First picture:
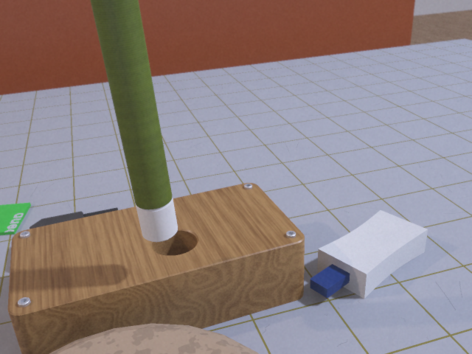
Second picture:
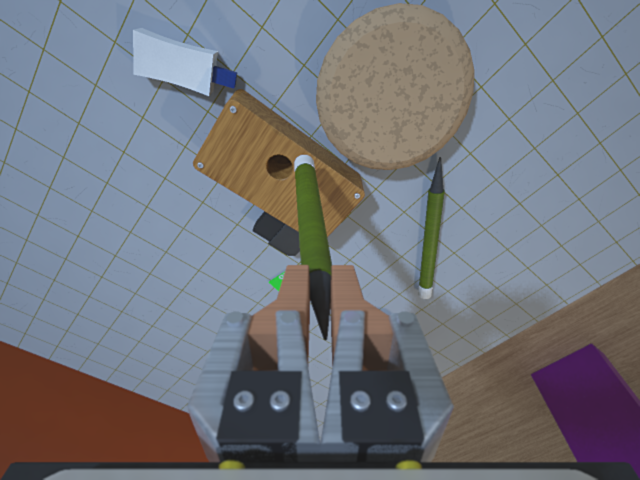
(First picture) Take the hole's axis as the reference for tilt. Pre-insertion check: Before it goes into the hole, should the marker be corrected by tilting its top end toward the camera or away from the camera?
Its top end should be tilted 4° away from the camera.

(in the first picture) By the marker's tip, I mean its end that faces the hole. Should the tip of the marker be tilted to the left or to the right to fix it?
The tip should be tilted to the left.

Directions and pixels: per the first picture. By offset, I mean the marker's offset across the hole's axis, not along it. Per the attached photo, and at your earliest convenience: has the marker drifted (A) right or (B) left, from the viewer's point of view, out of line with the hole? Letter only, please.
B

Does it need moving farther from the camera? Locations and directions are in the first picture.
Yes.

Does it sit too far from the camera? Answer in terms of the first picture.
No.
